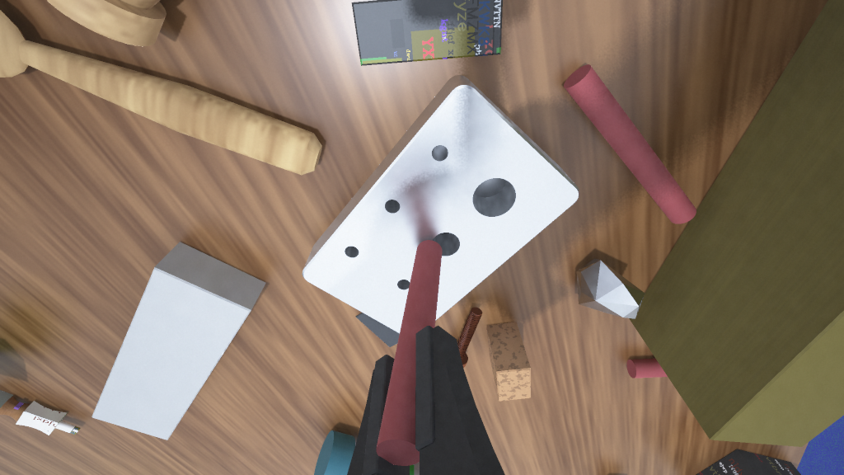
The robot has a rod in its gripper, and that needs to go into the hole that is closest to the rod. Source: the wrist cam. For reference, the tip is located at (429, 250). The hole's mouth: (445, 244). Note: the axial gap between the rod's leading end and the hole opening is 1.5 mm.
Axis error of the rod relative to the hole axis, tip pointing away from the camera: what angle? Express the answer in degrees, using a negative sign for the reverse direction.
2

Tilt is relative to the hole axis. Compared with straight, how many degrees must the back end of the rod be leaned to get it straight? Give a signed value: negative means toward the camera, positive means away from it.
+2°

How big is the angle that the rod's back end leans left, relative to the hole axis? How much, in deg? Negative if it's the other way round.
6

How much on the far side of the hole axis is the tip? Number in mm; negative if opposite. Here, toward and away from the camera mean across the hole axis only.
1.4

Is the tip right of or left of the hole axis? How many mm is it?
left, 6.6 mm

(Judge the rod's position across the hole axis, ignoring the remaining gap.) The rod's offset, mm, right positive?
-6.6 mm
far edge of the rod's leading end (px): (430, 261)
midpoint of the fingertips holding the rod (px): (413, 351)
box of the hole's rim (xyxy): [431, 232, 459, 256]
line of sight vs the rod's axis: 34°
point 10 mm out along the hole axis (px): (447, 259)
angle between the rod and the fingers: 6°
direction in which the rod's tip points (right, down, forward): [0.10, -0.52, 0.85]
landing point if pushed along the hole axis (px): (429, 248)
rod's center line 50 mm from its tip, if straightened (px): (434, 353)
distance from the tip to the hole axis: 6.7 mm
